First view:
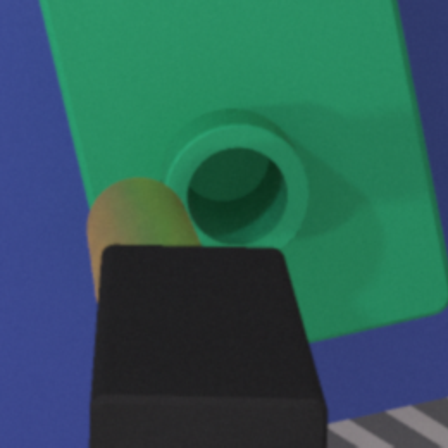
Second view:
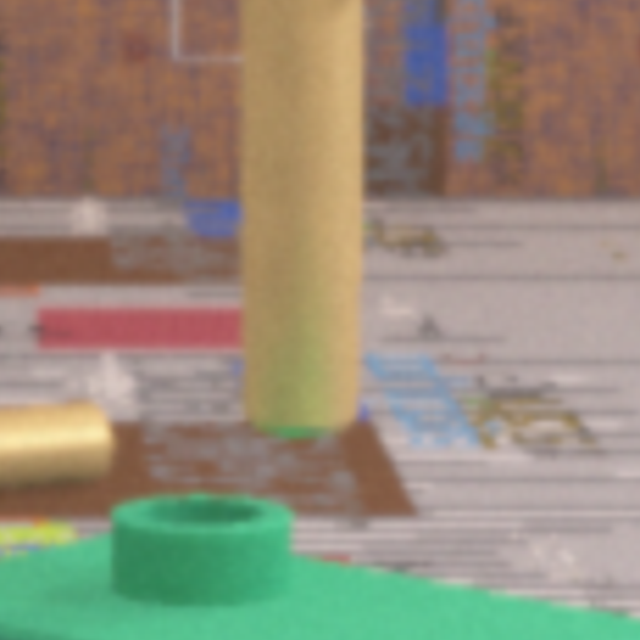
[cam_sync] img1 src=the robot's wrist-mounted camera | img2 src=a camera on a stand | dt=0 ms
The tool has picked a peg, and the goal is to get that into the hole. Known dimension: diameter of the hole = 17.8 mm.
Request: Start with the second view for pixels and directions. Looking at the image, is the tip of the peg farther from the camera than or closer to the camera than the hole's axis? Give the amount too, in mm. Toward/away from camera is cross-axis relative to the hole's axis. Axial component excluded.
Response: 11 mm farther
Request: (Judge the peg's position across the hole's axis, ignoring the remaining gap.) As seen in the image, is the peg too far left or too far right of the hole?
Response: Too far right
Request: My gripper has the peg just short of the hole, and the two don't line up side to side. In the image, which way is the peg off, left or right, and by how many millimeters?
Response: Right, 14 mm
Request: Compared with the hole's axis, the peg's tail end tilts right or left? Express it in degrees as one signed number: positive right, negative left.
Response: 0
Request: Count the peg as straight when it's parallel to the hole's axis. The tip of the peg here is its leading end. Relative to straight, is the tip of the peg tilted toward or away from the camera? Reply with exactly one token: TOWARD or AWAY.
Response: AWAY
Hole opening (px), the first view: (237, 196)
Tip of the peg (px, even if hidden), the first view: (136, 223)
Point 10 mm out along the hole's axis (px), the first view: (244, 217)
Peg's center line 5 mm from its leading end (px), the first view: (139, 233)
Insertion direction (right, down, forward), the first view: [-0.02, -0.13, 0.99]
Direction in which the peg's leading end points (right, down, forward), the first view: [-0.08, -0.07, 0.99]
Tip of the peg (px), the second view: (300, 426)
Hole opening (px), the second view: (201, 512)
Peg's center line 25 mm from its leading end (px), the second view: (301, 255)
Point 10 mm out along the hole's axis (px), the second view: (202, 442)
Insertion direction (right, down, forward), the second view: [-0.01, 0.99, 0.15]
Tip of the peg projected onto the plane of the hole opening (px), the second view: (299, 497)
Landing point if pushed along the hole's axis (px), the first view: (134, 202)
